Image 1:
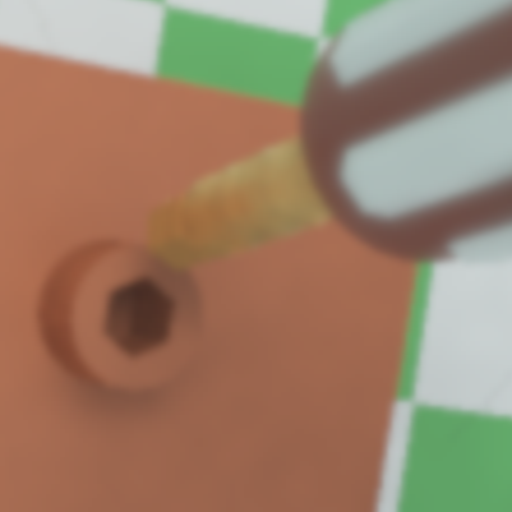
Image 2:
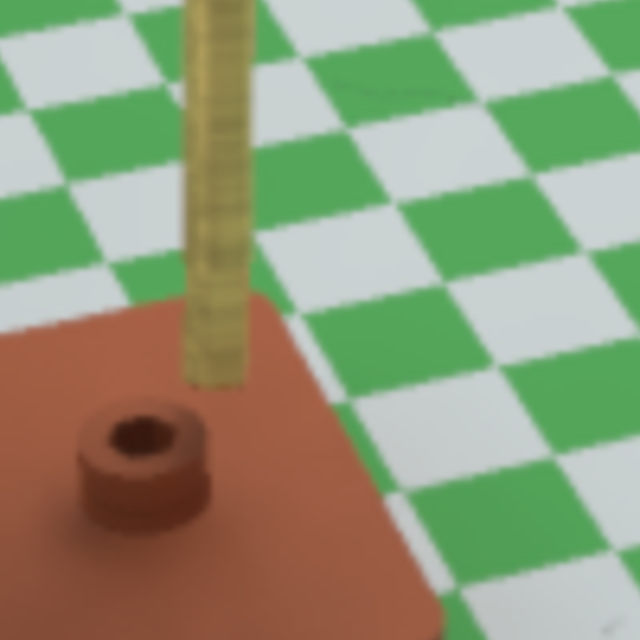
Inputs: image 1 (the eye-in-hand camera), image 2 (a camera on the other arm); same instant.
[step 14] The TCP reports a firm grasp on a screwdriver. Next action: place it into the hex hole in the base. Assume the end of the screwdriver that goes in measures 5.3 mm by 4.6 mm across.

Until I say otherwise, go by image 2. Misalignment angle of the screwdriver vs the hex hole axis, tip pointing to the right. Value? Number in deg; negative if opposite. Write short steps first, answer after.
Tip at [215, 380]
20 mm back along its center line: [218, 136]
If it were straight, that would be at [203, 165]
The difference has a component of 17.7 px to the right
At about 13.34 px/mm, that's 17.7 / 13.34 = 1.3 mm
Its tail end leans asin(1.3 / 20) = 4° that way, so its tip points to the left
So: -4
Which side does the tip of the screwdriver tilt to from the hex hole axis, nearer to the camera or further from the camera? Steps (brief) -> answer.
If it were straight, the screwdriver would be seen about 54° from end-on
It's seen about 68° from end-on
Its tail end leans 68 - 54 = 14° further from the camera, so its tip points nearer to the camera
So: Nearer
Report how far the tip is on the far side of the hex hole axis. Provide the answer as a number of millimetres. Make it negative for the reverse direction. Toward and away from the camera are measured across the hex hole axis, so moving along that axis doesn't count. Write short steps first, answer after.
Image 2: tip at [215, 380], hex hole at [141, 436]
Image 1: tip at [179, 233], hex hole at [138, 317]
Let g be the gap along the axis, d the offset away from image 2's camera, and s the offset to the right in image 2
s ≈ 6.0 mm
In image 2 it looks 3.9 mm out along the axis: 0.8 g + 0.6 d - 0.01 s = 3.9
In image 1 it looks 1.7 mm out along the axis: 0.44 g - 0.87 d + 0.21 s = 1.7
Solving: g = 3.9 mm, d = 1.4 mm
So: 1.4
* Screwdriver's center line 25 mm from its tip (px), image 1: [285, 189]
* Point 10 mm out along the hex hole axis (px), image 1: [204, 328]
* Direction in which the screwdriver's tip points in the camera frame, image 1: [-0.38, 0.10, 0.92]
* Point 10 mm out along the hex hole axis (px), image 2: [134, 332]
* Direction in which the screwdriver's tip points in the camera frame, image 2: [-0.05, 0.92, 0.38]
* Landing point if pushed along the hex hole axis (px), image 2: [218, 420]
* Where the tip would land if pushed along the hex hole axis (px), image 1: [154, 230]
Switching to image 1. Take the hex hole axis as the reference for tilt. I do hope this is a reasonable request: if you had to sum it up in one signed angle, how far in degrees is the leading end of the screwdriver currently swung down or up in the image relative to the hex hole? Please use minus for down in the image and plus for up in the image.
-7°
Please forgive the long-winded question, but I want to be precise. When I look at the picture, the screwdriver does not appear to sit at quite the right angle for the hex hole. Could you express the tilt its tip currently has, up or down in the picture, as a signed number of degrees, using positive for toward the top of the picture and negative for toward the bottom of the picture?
-7°
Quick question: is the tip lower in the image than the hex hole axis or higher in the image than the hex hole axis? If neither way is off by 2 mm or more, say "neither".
Higher
